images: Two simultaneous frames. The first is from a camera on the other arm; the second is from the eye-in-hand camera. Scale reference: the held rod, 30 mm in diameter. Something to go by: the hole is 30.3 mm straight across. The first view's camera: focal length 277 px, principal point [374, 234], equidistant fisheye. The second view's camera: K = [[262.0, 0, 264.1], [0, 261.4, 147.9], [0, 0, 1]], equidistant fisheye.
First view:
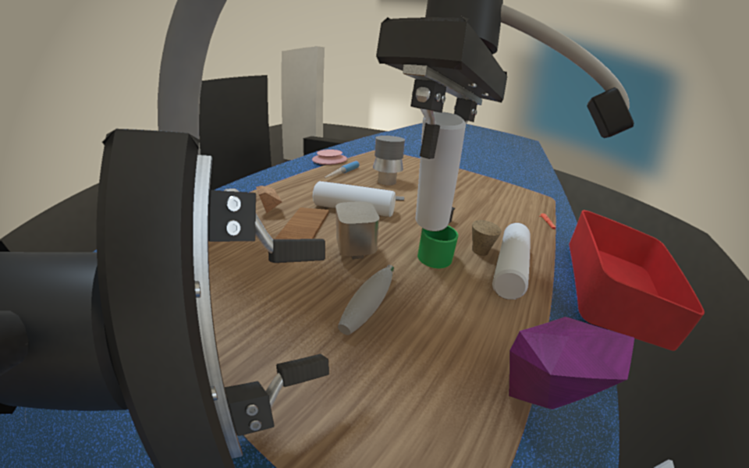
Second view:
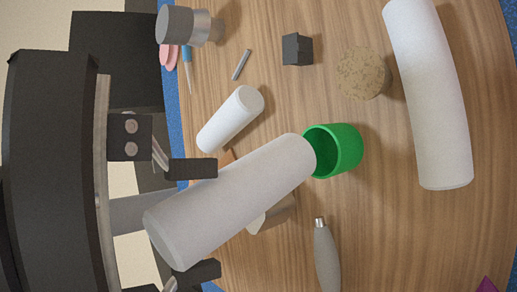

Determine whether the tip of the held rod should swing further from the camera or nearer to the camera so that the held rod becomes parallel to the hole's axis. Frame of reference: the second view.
nearer

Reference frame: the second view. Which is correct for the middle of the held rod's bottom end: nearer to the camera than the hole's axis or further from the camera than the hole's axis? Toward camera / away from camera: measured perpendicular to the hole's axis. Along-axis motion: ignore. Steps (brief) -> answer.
The second view: tip at [297, 154], hole at [317, 152]
The first view: tip at [432, 220], hole at [440, 231]
Let g be the gap along the axis, d the offset away from the second view's camera, and s the offset downward in the second view
s ≈ -1.1 mm
In the second view it looks 12.5 mm out along the axis: 0.63 g + 0.77 d = 12.5
In the first view it looks 8.5 mm out along the axis: 0.88 g + 0.08 d - 0.47 s = 8.5
Solving: g = 8.2 mm, d = 9.5 mm
=> further

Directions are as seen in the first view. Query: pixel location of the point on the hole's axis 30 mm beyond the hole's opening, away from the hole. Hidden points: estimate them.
[446, 201]

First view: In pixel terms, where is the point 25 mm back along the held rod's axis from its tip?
[435, 198]

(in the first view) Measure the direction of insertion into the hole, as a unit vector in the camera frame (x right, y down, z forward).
[-0.06, 0.86, 0.51]

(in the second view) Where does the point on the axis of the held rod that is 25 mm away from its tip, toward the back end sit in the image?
[270, 172]

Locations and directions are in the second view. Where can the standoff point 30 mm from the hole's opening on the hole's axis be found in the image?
[282, 159]

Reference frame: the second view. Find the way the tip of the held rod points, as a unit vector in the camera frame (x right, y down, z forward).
[0.66, -0.37, 0.65]

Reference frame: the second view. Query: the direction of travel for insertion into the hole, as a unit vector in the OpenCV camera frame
[0.76, -0.12, 0.63]

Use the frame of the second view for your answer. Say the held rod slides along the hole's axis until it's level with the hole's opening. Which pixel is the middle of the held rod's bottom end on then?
[306, 152]

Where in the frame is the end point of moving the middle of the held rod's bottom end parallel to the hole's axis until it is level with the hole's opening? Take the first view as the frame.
[430, 228]
